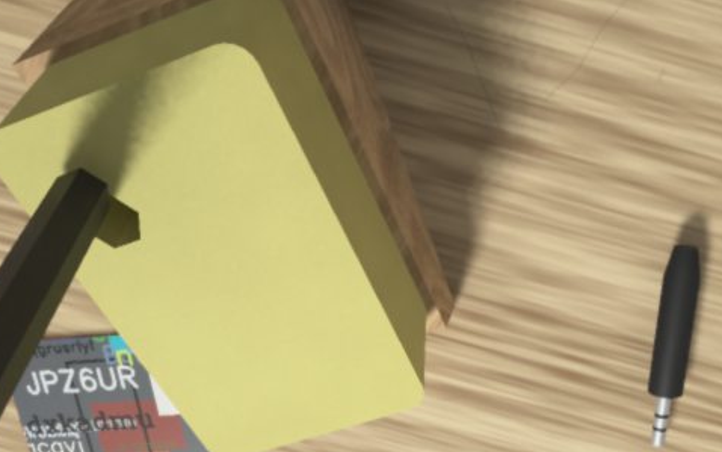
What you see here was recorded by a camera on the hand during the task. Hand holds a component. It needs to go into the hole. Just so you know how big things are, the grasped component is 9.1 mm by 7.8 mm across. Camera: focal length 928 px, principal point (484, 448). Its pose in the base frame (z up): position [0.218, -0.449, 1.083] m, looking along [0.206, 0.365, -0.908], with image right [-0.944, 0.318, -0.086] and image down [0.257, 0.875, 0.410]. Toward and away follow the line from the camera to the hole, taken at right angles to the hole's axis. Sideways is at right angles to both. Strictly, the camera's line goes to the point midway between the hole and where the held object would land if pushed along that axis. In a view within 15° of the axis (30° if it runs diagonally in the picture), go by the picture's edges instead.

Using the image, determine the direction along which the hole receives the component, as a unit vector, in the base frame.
[0.00, -0.34, -0.94]
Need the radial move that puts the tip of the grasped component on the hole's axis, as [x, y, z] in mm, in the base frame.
[-0.2, 6.4, -2.3]
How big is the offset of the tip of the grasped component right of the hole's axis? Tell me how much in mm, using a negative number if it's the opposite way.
-5.9
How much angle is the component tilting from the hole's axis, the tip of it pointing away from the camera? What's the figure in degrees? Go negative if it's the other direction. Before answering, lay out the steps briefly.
If it were straight, the component would be seen about 34° from end-on
It's seen about 33° from end-on
Its back end leans 34 - 33 = 1° closer to the camera, so its tip points farther from the camera
Answer: 1
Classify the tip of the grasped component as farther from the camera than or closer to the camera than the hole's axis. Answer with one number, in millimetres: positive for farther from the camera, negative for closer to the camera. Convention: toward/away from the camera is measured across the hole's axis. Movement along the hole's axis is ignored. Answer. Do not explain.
-3.5
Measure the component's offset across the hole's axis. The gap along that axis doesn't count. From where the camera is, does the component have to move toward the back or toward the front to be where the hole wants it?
back
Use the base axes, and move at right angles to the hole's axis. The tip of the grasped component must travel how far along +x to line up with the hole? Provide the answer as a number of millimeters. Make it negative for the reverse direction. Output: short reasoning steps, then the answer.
Move right ≈ 5.9 mm, along [-0.53, 0.80, -0.28]
Move farther from the camera ≈ 3.5 mm, along [0.85, 0.50, -0.18]
x: 5.9 × -0.53 + 3.5 × 0.85 = -0.2 mm
Answer: -0.2
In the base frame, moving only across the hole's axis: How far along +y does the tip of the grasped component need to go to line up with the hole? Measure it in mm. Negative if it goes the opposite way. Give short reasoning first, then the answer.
Move right ≈ 5.9 mm, along [-0.53, 0.80, -0.28]
Move farther from the camera ≈ 3.5 mm, along [0.85, 0.50, -0.18]
y: 5.9 × 0.8 + 3.5 × 0.5 = 6.5 mm
Answer: 6.5
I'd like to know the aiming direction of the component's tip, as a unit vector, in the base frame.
[0.02, -0.34, -0.94]
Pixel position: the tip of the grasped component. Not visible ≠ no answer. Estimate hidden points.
(85, 191)
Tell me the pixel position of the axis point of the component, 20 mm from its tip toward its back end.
(48, 254)
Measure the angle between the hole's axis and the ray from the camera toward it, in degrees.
35
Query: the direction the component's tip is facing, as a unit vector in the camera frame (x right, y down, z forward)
[-0.04, -0.68, 0.74]
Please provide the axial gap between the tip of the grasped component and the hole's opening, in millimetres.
1.2
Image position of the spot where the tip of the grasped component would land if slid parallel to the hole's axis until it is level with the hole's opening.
(87, 187)
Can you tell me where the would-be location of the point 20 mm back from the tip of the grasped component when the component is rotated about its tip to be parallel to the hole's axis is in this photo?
(46, 254)
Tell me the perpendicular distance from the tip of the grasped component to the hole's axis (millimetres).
6.8
